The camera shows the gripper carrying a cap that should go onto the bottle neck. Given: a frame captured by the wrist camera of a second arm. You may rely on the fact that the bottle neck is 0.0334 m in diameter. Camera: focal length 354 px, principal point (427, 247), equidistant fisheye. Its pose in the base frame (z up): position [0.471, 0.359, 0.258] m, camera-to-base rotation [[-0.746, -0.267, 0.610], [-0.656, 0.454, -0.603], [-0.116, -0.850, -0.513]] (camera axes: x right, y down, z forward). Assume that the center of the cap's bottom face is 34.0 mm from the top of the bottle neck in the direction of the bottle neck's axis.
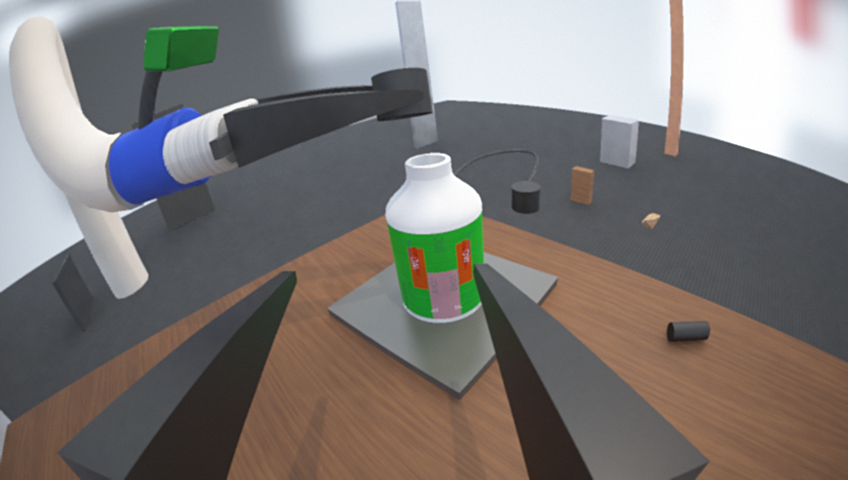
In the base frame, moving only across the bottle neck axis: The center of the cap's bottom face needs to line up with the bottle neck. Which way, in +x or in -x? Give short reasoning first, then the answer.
Move right ≈ 11.8 mm, along [-0.71, -0.70, 0.00]
Move away from the camera ≈ -0.2 mm, along [0.70, -0.71, 0.00]
x: 11.8 × -0.71 + -0.2 × 0.7 = -8.5 mm
Answer: -x

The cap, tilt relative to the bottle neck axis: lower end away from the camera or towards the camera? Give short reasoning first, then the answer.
If it were straight, the cap would be seen about 81° from end-on
It's seen about 94° from end-on
Its top leans 94 - 81 = 13° away from the camera, so its lower end points towards the camera
Answer: towards

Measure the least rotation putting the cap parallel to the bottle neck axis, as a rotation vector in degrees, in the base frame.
[-9, -10, 0]

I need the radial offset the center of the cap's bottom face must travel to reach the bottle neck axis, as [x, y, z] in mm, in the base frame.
[-8.5, -8.2, 0.0]

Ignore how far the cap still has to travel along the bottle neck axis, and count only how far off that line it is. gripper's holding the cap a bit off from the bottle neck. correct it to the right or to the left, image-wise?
to the right

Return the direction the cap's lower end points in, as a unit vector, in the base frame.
[-0.17, 0.16, -0.97]

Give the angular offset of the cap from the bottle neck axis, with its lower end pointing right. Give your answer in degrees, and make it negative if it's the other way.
+1

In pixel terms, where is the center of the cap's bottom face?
(405, 116)

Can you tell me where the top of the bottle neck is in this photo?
(427, 159)

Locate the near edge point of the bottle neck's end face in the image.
(428, 166)

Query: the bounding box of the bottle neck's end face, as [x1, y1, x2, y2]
[405, 153, 449, 167]

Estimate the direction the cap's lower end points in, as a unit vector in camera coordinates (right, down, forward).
[0.14, 0.94, 0.30]

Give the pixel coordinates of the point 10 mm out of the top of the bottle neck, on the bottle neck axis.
(425, 146)

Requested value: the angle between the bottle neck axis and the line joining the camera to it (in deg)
73°

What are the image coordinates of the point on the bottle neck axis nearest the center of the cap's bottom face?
(421, 114)

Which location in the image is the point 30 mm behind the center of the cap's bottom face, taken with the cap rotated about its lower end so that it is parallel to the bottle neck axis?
(399, 75)

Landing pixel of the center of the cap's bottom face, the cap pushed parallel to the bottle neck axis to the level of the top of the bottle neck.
(411, 161)
